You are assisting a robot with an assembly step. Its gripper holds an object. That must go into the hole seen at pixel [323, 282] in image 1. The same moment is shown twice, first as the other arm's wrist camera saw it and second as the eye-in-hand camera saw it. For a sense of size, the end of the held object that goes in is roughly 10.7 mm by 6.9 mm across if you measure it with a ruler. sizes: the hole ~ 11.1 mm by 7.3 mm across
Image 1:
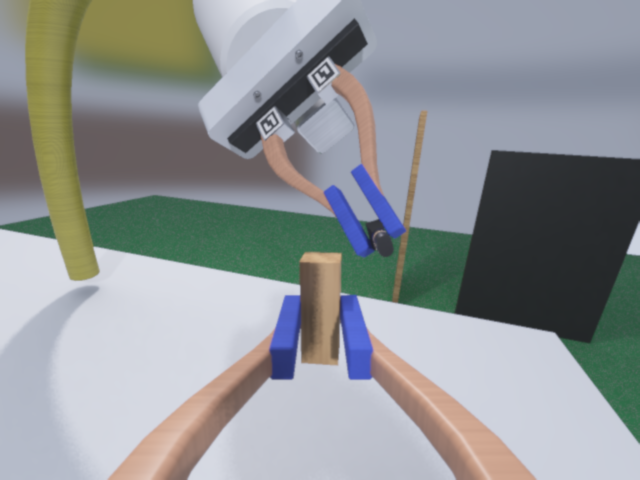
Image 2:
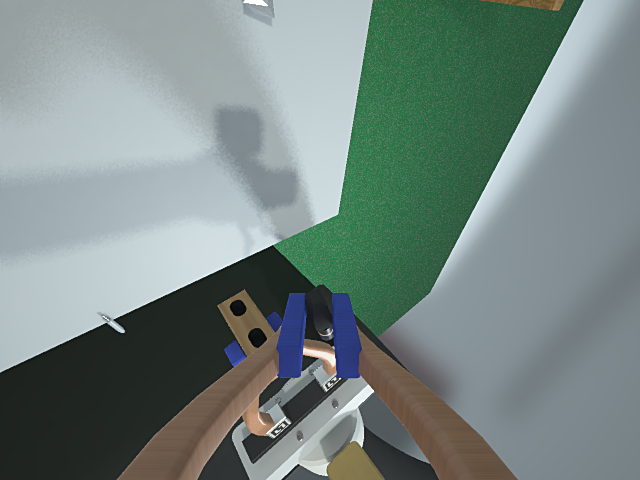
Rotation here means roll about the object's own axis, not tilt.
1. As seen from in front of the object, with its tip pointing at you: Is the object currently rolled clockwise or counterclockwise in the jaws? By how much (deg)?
20 degrees clockwise

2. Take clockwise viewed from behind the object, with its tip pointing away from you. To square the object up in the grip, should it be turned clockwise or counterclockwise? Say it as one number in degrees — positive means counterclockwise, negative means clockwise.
-20

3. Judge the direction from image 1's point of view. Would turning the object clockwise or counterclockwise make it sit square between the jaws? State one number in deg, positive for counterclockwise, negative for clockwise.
20

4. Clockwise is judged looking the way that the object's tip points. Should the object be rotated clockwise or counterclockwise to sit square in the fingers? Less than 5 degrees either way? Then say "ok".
clockwise
